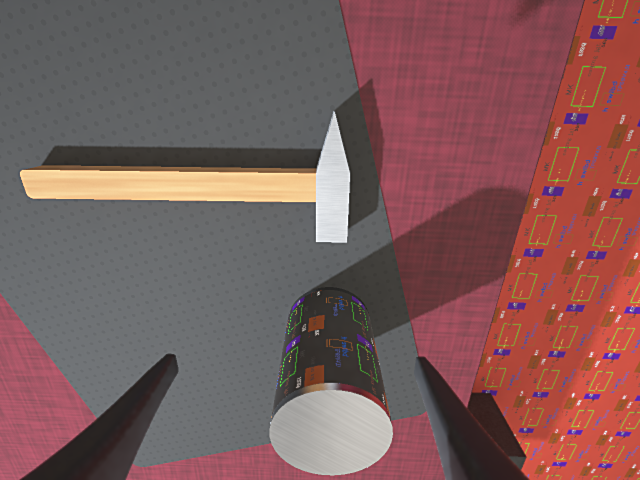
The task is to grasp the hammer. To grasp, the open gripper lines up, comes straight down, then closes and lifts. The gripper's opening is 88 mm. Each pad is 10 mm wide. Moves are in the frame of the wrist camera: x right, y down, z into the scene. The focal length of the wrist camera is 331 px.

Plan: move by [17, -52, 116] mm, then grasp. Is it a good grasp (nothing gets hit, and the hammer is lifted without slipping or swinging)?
No

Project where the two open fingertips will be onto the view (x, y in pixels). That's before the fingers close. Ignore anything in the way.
[269, 231] and [391, 232]

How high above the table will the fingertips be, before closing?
26 mm

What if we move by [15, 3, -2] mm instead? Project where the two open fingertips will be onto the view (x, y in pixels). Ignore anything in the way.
[215, 373] and [457, 376]

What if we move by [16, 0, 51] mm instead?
[249, 326] and [417, 328]
